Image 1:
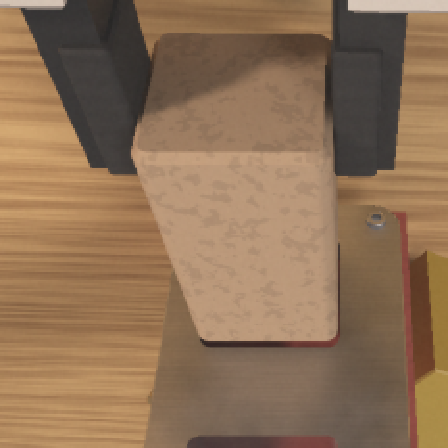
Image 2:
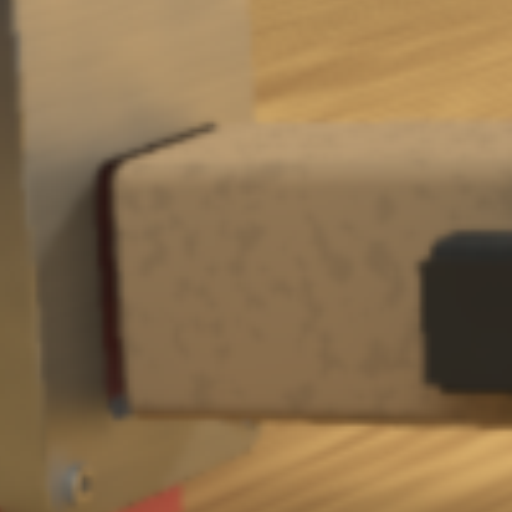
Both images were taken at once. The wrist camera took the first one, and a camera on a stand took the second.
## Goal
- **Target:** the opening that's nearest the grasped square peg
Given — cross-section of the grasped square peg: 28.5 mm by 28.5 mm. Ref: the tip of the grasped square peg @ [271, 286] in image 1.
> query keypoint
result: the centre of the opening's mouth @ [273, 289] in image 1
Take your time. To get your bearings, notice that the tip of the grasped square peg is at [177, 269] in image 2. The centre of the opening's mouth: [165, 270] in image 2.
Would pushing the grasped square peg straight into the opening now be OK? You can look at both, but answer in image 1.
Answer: Yes. It's lined up and straight, so guide it straight in.
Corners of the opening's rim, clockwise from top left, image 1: [212, 237], [340, 237], [339, 347], [198, 347]
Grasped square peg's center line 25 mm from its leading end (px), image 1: [257, 206]
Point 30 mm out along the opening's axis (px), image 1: [256, 192]
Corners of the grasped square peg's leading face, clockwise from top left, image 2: [111, 174], [227, 132], [240, 360], [126, 409]
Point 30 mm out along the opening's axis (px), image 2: [420, 272]
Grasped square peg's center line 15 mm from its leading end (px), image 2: [302, 270]
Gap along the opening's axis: 1.3 mm
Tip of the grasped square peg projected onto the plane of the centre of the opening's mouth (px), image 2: [166, 269]
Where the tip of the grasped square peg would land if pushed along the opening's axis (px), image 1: [272, 290]
